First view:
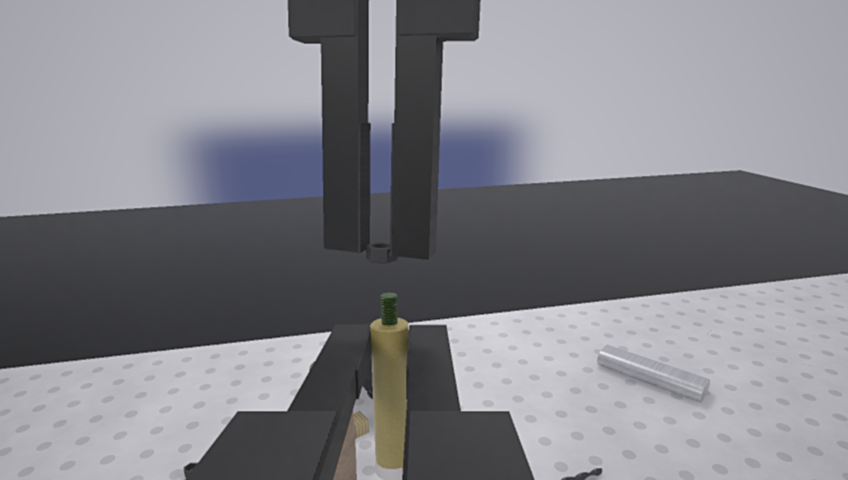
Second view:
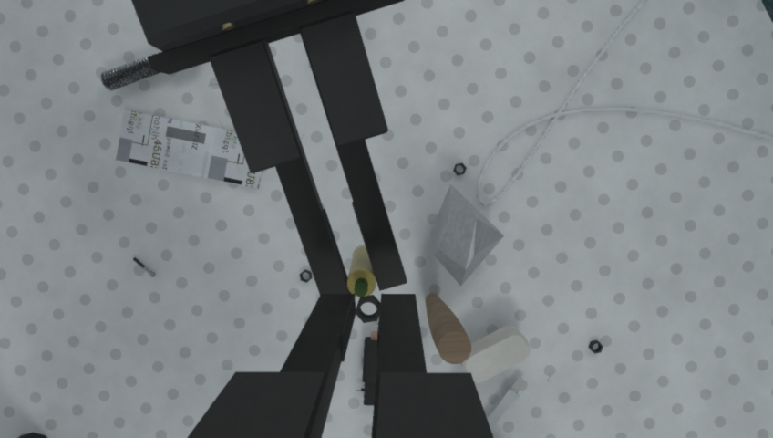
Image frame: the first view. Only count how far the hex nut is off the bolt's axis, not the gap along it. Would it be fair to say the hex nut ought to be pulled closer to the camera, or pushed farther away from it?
pulled
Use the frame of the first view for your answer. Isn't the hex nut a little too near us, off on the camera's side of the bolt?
No
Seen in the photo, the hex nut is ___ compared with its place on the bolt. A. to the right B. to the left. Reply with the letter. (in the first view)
B
